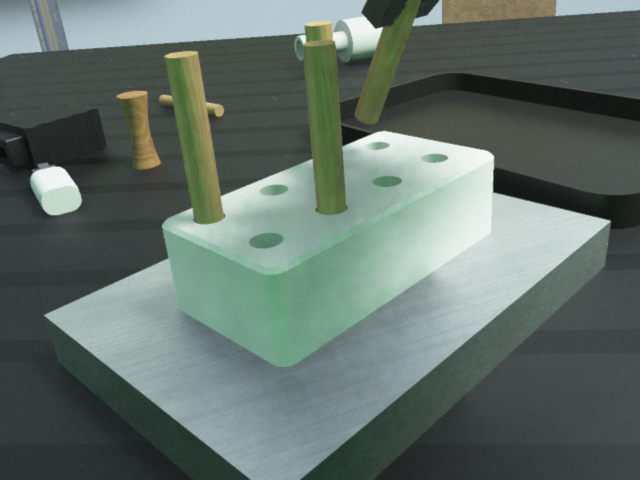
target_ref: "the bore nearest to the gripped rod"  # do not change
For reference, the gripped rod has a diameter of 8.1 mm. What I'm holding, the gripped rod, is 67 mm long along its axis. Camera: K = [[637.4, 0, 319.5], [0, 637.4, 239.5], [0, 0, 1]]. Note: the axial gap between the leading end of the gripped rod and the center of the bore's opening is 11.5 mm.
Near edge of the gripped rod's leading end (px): (365, 123)
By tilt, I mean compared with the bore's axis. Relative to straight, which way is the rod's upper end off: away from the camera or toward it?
Its upper end is off toward the camera.
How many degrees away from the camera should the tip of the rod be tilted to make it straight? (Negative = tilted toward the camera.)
-20°
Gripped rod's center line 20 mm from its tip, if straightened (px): (363, 55)
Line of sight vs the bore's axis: 72°
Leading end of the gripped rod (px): (366, 116)
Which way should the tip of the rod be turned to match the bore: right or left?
Right
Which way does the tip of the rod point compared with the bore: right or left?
Left
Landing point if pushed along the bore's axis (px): (368, 149)
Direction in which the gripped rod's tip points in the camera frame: [-0.22, 0.67, 0.71]
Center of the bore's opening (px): (377, 145)
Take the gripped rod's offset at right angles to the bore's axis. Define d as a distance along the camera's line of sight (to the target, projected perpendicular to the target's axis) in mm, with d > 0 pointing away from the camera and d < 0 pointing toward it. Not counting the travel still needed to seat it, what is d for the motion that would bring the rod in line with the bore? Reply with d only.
3.5
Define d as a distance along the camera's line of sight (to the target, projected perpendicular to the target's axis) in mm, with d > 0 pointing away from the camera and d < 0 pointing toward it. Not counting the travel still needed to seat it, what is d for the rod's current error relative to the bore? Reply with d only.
-3.5
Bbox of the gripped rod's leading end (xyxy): [354, 109, 378, 124]
